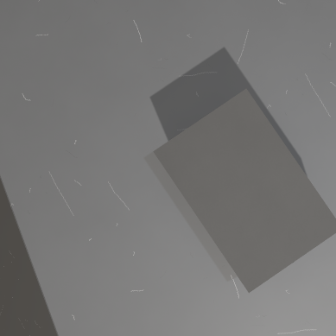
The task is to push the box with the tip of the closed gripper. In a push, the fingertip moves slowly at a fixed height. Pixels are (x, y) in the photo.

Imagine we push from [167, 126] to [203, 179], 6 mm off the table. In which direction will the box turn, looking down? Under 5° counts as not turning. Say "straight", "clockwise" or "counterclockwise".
counterclockwise
